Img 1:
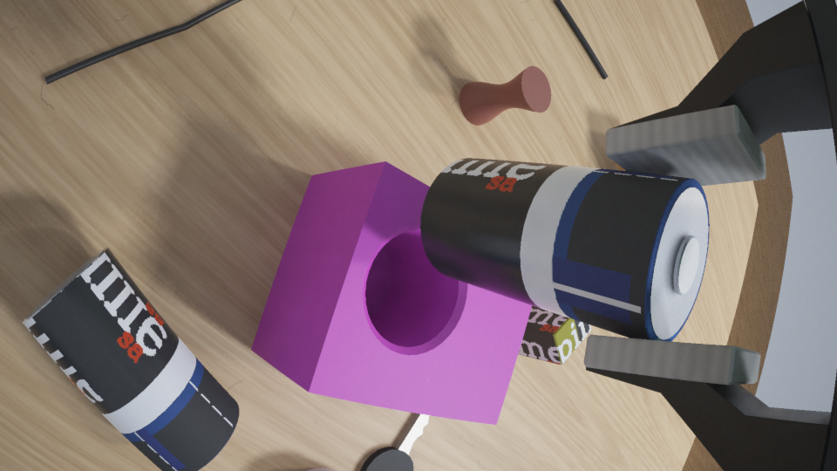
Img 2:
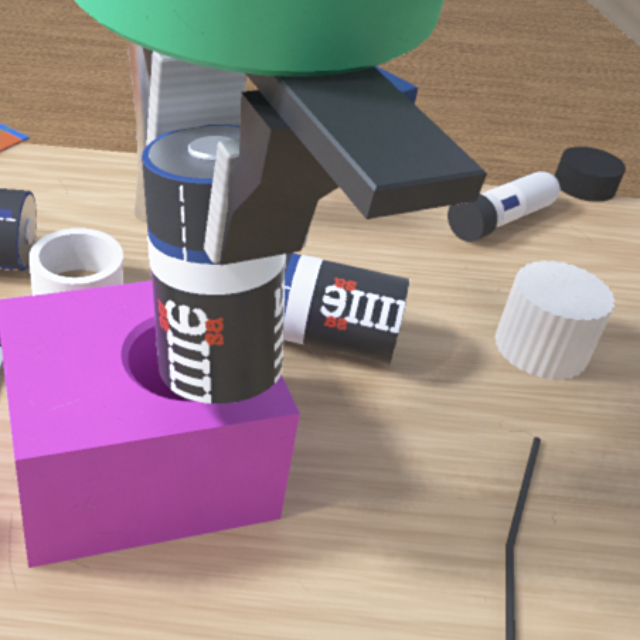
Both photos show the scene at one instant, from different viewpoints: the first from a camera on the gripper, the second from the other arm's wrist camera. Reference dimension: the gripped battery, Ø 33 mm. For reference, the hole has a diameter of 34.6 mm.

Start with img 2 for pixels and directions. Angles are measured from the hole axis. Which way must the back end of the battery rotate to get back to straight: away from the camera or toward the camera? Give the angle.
Toward the camera, 5.9°
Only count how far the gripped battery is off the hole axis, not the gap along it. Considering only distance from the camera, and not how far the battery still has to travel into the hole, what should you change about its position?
Move it farther from the camera
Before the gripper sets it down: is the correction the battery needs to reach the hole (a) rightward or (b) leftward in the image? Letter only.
b
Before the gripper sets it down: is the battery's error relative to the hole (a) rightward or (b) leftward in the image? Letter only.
a
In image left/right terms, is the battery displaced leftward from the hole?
No
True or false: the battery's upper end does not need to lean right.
false
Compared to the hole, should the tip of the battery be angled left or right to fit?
Left.
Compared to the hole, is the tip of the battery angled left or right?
Right.
